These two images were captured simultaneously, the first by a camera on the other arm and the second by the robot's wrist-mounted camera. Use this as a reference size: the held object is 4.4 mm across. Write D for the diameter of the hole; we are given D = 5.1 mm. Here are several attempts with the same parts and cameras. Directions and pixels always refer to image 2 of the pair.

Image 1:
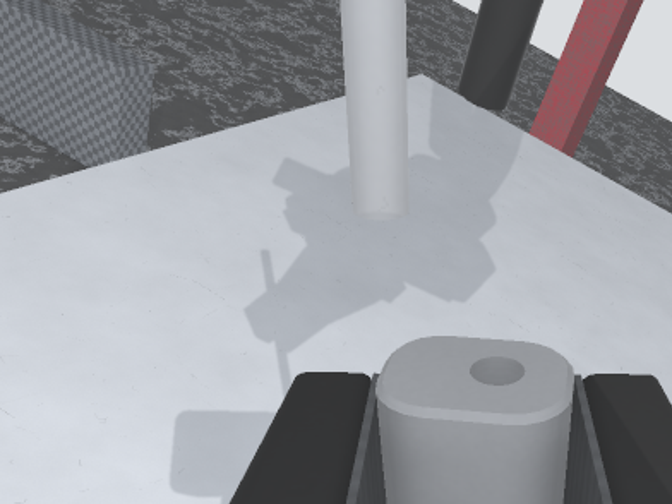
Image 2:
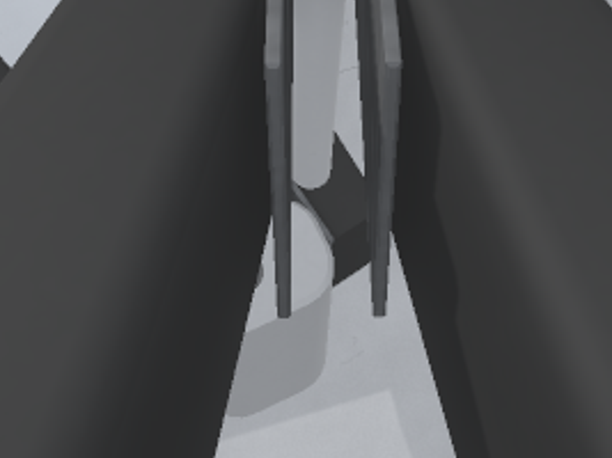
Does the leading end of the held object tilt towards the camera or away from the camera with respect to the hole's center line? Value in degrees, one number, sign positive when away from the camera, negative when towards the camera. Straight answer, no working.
4.1
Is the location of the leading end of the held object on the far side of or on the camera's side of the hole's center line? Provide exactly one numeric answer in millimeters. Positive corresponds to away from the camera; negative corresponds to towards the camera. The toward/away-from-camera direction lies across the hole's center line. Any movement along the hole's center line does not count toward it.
5.2
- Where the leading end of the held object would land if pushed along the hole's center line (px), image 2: [307, 227]

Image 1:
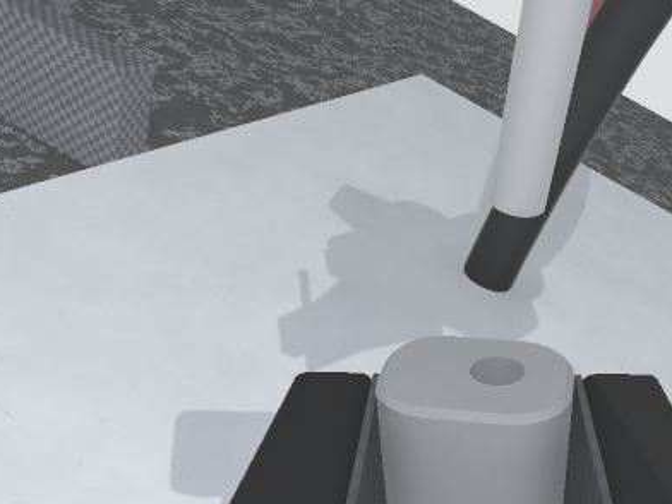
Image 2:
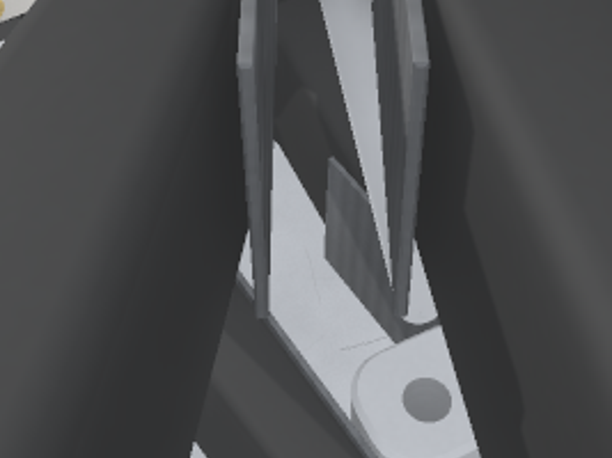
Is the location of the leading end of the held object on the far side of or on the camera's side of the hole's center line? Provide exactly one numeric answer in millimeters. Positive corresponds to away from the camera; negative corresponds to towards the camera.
-0.3
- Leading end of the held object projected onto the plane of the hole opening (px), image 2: [412, 400]

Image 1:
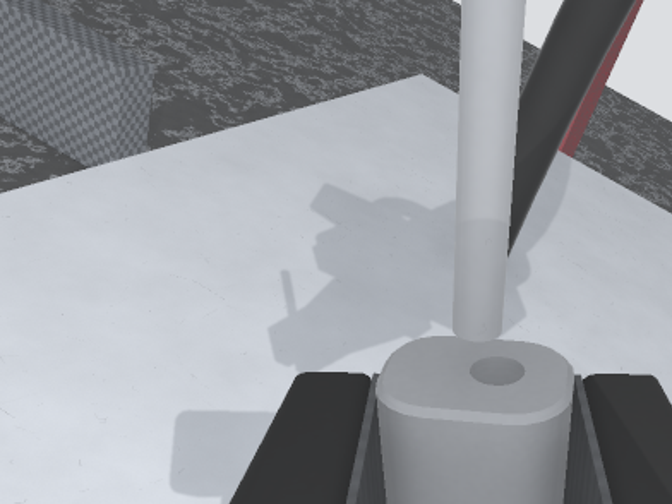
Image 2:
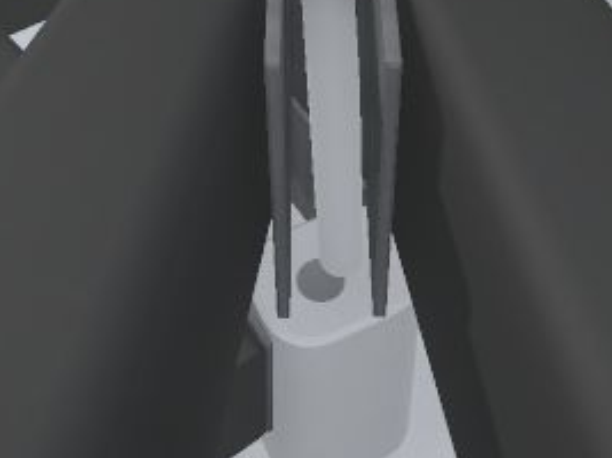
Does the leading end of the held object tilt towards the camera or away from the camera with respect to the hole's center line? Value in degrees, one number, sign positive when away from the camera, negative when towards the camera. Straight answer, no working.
2.0
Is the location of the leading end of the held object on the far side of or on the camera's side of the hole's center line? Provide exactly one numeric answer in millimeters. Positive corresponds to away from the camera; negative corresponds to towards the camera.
0.3
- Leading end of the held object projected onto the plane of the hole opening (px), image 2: [340, 277]

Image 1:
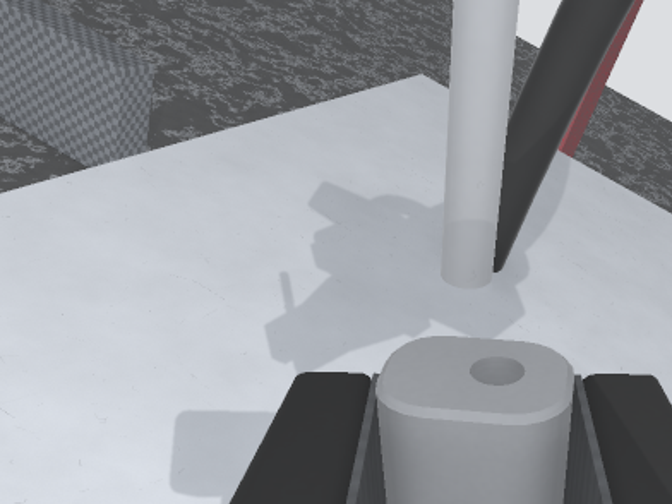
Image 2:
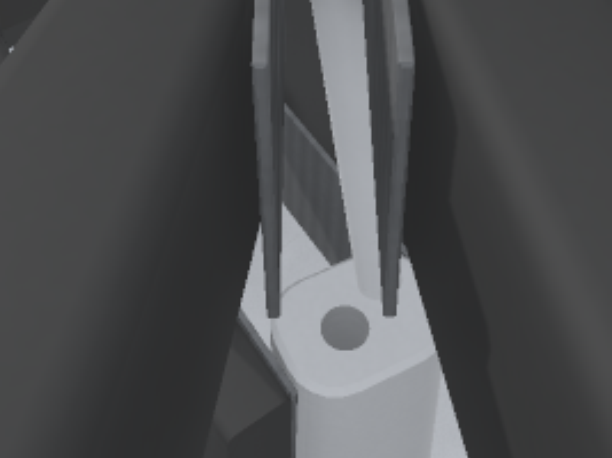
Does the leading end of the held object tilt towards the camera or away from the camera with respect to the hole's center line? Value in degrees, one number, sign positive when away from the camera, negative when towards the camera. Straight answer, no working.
-1.2
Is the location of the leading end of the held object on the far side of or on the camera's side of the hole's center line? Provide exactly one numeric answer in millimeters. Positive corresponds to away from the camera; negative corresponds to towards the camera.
0.3
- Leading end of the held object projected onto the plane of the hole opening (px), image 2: [376, 326]

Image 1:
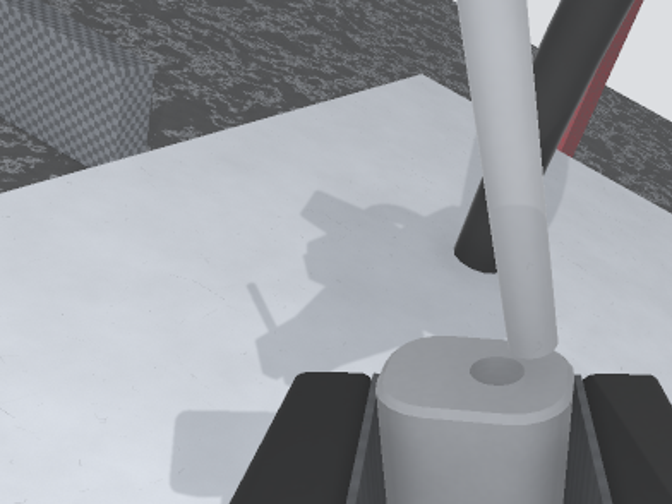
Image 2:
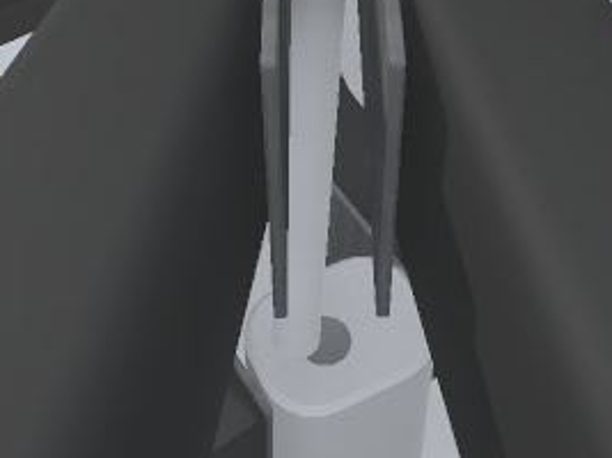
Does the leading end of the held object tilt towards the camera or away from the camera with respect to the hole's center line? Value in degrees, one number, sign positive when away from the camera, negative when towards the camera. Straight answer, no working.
-10.3
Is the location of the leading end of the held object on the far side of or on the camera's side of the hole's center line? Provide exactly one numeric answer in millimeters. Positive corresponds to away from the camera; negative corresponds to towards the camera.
-1.5
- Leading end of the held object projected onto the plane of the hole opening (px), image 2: [296, 355]
